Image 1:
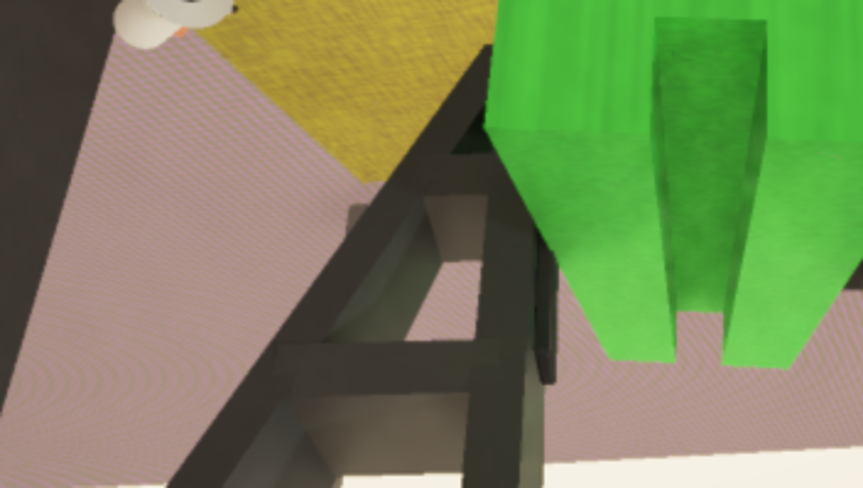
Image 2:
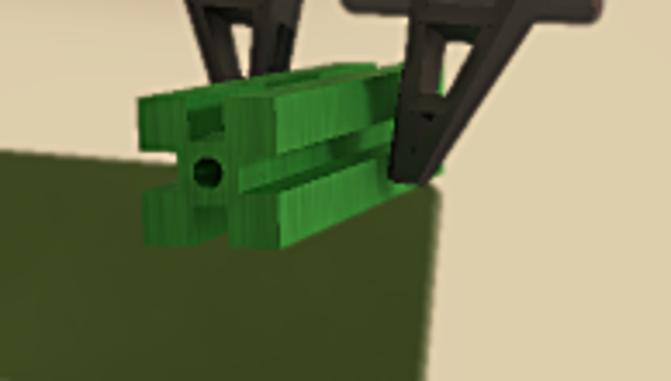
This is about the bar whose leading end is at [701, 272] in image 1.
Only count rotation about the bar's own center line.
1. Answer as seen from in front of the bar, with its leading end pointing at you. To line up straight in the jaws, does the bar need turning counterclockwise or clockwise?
Clockwise
